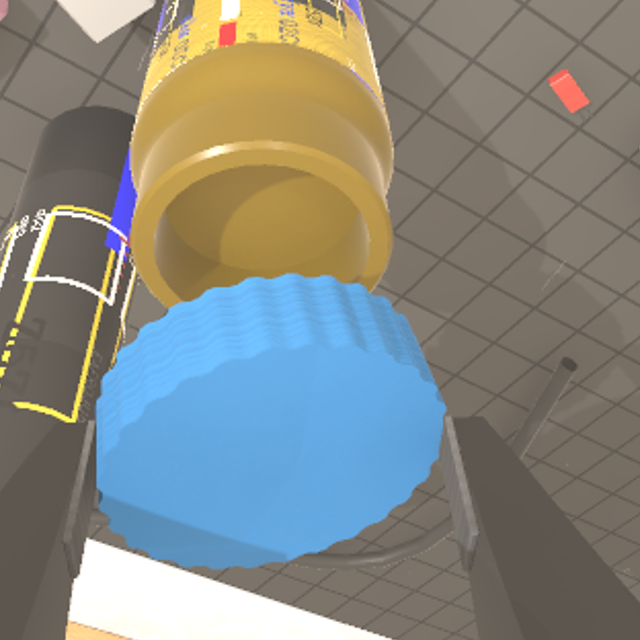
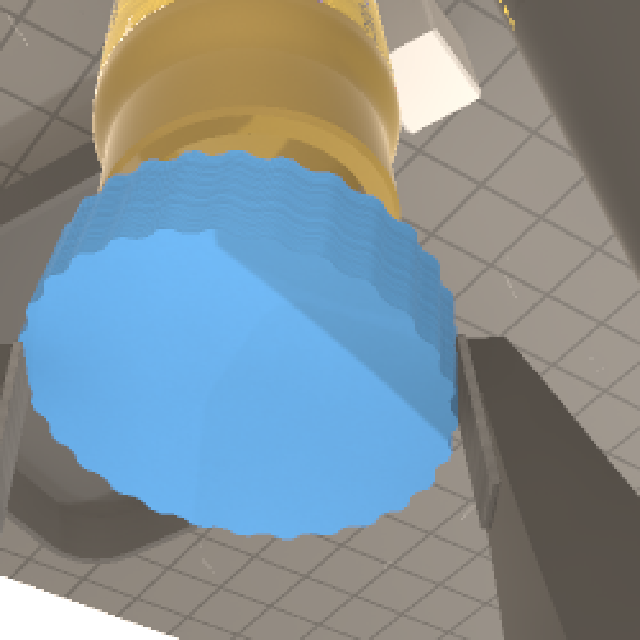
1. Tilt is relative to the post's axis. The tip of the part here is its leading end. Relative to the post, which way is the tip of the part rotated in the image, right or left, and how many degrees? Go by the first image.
Left, 11 degrees

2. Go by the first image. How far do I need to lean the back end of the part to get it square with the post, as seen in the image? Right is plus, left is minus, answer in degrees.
-11°

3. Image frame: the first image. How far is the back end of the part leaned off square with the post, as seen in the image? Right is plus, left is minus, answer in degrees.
11°

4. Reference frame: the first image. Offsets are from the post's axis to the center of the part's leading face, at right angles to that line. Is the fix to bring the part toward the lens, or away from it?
Toward the lens, 9.4 mm.

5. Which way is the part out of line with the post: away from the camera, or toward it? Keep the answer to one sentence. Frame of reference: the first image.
It is out of line away from the camera.

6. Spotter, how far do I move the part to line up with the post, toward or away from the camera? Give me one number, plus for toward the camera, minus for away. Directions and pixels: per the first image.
+9.4 mm
